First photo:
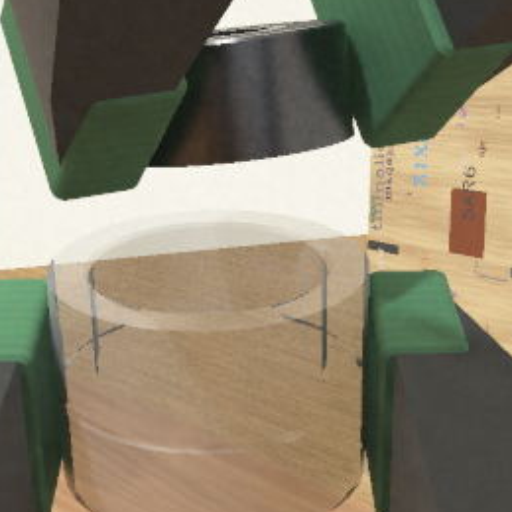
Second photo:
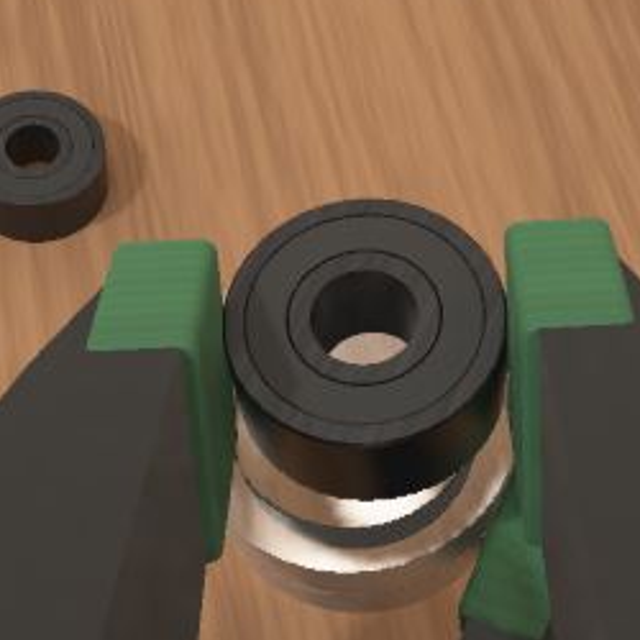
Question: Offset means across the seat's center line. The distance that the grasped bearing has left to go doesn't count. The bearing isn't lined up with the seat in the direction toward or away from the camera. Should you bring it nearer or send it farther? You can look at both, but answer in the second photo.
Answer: Farther
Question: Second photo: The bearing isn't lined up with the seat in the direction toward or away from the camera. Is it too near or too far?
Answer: Too near
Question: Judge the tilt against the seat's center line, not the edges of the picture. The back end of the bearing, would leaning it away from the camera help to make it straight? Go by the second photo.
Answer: No
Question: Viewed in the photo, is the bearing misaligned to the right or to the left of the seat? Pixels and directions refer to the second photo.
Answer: Right
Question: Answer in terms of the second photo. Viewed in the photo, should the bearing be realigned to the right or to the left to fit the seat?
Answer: Left
